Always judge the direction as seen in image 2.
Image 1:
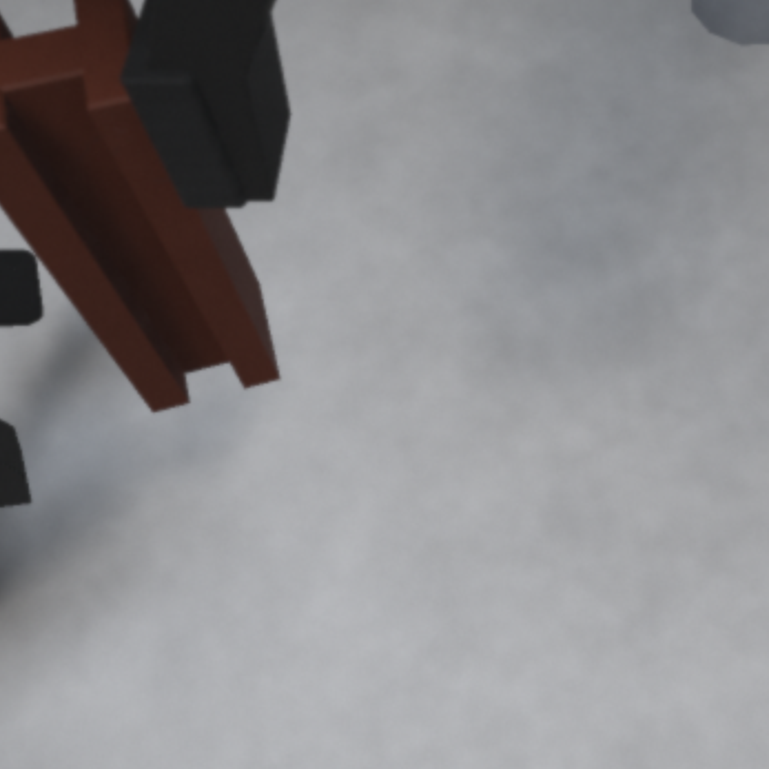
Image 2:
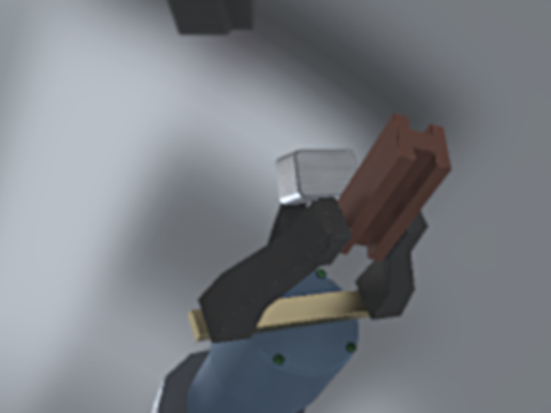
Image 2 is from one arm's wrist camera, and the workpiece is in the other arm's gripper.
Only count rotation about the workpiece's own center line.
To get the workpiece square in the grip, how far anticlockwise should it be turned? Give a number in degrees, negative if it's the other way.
18
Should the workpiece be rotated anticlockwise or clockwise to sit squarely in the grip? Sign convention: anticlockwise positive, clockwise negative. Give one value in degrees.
18
